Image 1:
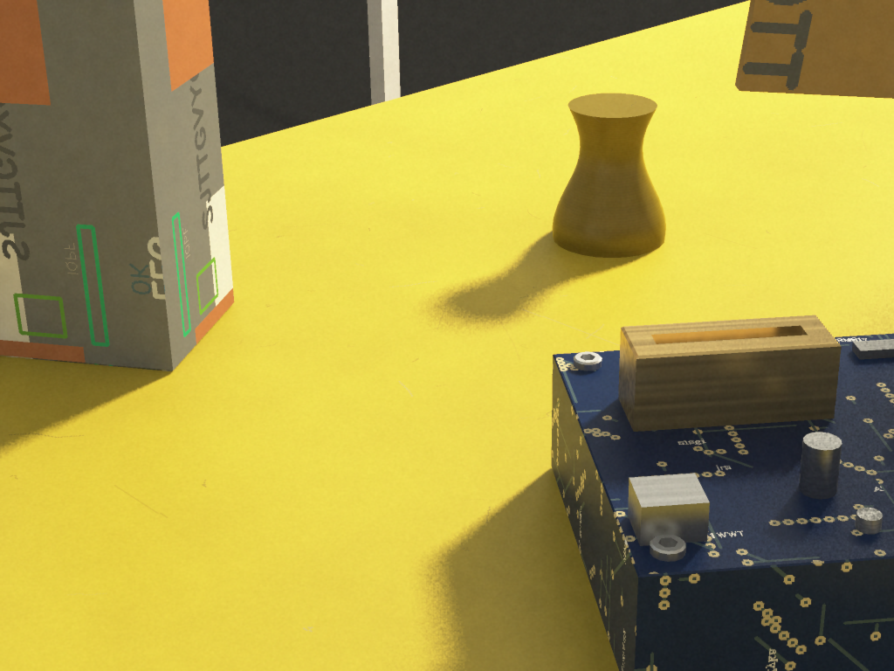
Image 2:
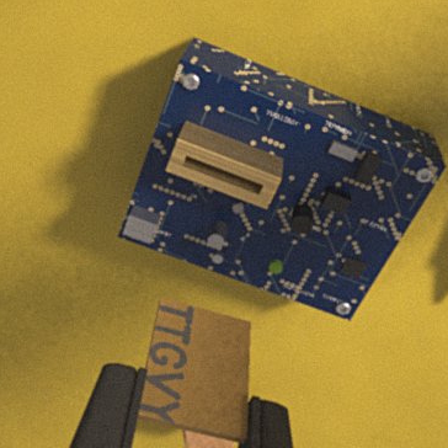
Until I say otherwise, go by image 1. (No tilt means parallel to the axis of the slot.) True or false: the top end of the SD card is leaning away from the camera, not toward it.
False

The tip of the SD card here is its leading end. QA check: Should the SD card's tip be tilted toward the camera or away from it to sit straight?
The tip should be tilted 2° toward the camera.

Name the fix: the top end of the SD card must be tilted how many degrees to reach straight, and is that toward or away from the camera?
2 degrees away from the camera

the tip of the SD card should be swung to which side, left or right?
right

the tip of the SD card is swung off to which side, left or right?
left

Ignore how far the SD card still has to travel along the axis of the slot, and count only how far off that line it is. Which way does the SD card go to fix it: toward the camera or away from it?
Away from the camera, 11 mm.

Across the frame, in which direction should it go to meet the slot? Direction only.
left

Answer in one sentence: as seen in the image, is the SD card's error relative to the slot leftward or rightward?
Its error is rightward.

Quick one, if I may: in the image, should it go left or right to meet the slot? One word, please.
left
